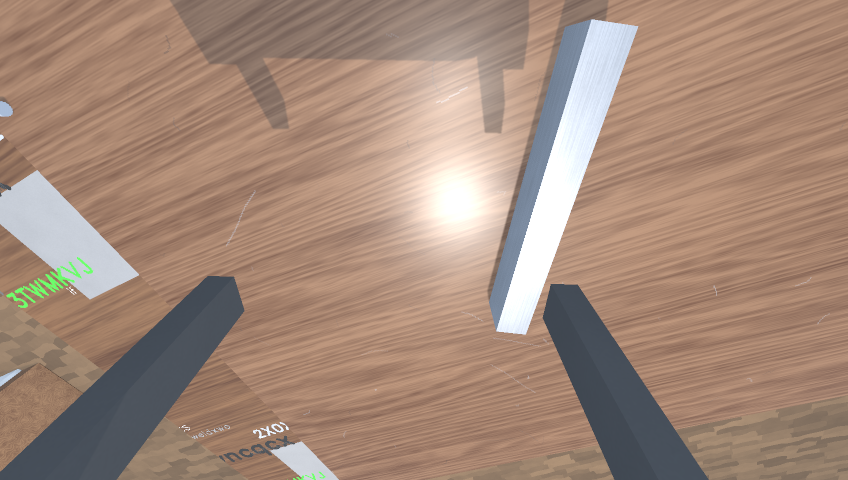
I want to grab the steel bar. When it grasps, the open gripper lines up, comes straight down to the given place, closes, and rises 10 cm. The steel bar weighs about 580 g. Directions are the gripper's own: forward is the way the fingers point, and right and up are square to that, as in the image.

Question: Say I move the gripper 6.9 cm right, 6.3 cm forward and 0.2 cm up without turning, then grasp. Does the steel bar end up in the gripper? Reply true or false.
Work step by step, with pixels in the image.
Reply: Open fingertips: [453, 209] and [652, 213]
Their height above the table: 3.0 cm
Way in: clear.
Between the pads: nothing. They close 0.3 cm short of it.
Answer: false
